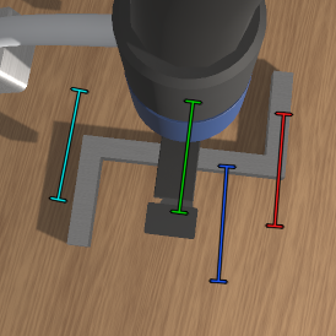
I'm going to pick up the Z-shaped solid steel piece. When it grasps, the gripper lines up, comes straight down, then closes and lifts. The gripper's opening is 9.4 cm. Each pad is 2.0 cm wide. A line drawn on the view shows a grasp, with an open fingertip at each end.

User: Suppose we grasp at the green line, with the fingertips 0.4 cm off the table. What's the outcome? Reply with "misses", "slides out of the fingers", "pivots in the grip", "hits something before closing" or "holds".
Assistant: holds
